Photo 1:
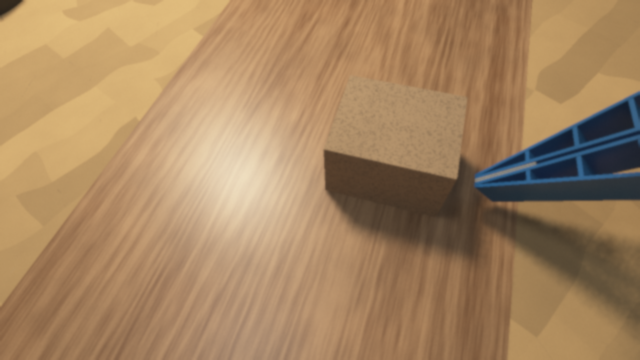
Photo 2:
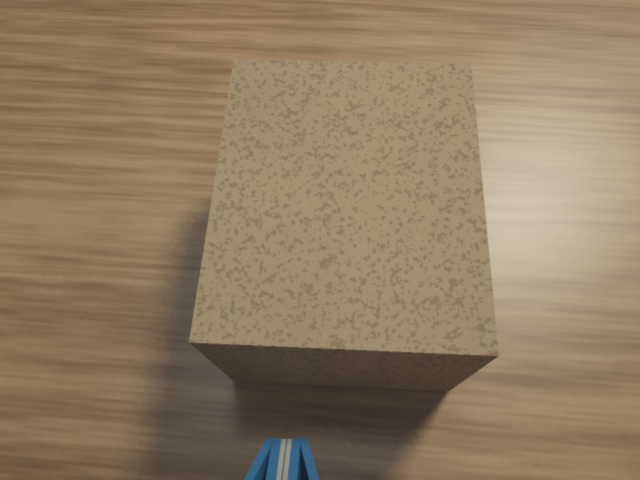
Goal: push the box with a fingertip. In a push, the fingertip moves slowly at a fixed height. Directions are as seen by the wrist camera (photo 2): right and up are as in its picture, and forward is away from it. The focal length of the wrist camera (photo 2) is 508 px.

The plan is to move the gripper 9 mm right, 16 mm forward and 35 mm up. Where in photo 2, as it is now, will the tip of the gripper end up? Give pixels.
(331, 300)

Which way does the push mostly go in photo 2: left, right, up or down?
up

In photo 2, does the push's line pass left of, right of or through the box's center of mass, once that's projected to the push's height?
Through it

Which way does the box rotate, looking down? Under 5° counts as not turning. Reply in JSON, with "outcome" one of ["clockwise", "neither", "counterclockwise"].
{"outcome": "neither"}
